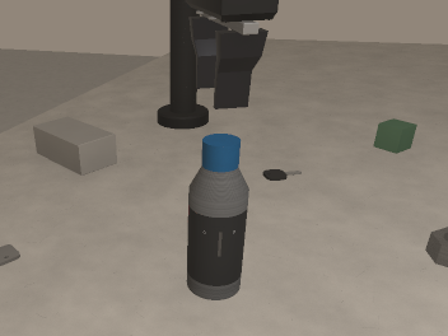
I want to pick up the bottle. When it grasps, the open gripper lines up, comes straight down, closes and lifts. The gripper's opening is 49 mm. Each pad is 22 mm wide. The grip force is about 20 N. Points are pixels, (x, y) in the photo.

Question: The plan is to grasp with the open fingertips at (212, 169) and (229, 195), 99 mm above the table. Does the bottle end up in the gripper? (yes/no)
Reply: yes
